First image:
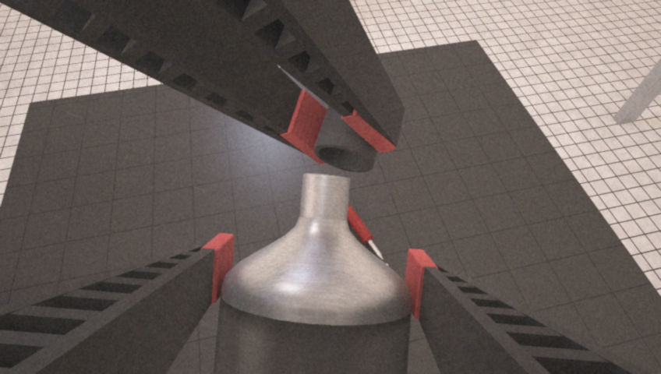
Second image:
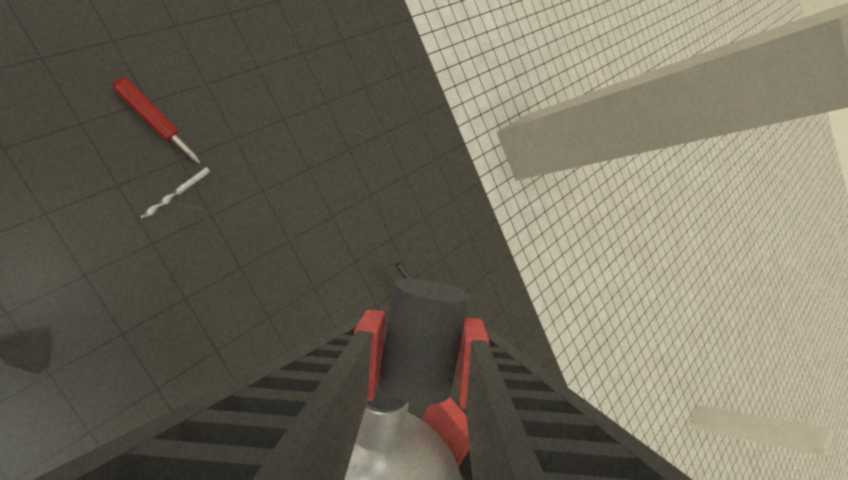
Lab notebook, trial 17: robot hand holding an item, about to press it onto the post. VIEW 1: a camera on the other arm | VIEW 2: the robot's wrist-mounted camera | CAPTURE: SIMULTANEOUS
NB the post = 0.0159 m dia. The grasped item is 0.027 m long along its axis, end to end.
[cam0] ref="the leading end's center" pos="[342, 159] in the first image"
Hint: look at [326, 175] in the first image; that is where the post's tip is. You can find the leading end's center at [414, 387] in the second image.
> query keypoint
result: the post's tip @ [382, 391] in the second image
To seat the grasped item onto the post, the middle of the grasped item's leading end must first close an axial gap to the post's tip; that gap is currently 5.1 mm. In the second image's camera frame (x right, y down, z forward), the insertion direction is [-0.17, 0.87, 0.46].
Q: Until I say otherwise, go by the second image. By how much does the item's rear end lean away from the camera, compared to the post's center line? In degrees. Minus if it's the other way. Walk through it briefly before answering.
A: Leading end at [414, 387]
20 mm back along its center line: [427, 316]
If it were straight, that would be at [427, 327]
The difference has a component of 14.8 px further from the camera
At about 2.31 px/mm, that's 14.8 / 2.31 = 6.4 mm
Its rear end leans asin(6.4 / 20) = 19° that way, so its leading end points nearer to the camera
=> +19
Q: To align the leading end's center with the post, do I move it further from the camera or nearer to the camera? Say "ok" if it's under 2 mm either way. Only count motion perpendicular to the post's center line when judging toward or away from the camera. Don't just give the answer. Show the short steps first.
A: The second image: leading end at [414, 387], post at [382, 391]
The first image: leading end at [342, 159], post at [326, 175]
Let g be the gap along the axis, d the offset away from the second image's camera, and s the offset to the right in the second image
s ≈ 8.3 mm
In the second image it looks 2.6 mm out along the axis: 0.72 g + 0.69 d - 0.03 s = 2.6
In the first image it looks 5.7 mm out along the axis: 1.0 g - 0.05 d + 0.06 s = 5.7
Solving: g = 5.1 mm, d = -1.2 mm
=> ok
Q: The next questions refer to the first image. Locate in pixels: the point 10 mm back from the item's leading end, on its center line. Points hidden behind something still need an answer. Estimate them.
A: [351, 132]
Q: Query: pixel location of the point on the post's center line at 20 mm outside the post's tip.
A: [331, 117]
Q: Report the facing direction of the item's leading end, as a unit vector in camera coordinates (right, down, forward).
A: [-0.30, 0.91, -0.29]
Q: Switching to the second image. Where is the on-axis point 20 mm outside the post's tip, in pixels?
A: [392, 334]
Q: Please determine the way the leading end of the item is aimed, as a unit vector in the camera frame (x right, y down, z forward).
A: [-0.18, 0.97, 0.15]
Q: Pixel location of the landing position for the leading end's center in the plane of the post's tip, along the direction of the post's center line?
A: [411, 401]
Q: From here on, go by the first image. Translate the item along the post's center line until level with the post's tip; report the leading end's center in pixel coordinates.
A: [341, 175]
